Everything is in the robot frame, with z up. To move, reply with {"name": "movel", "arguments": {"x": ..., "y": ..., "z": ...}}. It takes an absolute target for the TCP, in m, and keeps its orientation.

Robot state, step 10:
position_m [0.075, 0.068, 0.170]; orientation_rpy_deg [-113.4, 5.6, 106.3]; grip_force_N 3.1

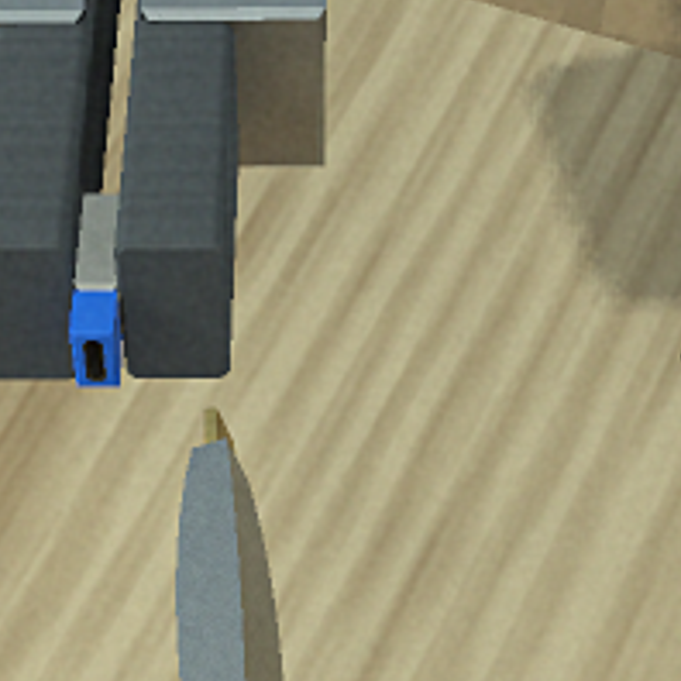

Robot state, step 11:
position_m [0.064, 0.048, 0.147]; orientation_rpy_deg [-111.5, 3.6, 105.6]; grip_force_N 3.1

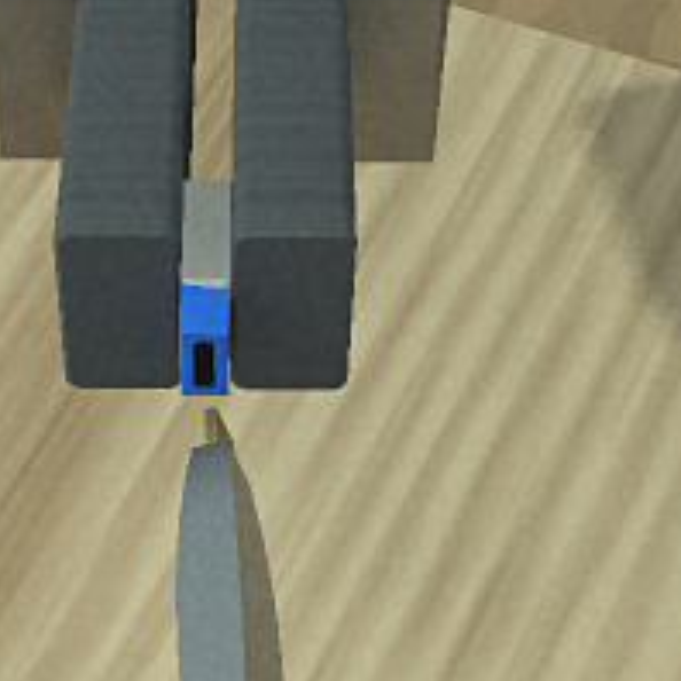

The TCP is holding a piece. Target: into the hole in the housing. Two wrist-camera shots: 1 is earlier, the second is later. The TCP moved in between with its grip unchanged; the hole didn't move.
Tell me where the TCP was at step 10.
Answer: [0.075, 0.068, 0.170]
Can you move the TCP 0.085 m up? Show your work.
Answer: Now at [0.064, 0.048, 0.147]
Move by [0.000, 0.000, 0.085]
x: 0.064 + 0.000 = 0.064
y: 0.048 + 0.000 = 0.048
z: 0.147 + 0.085 = 0.232
So: {"name": "movel", "arguments": {"x": 0.064, "y": 0.048, "z": 0.232}}
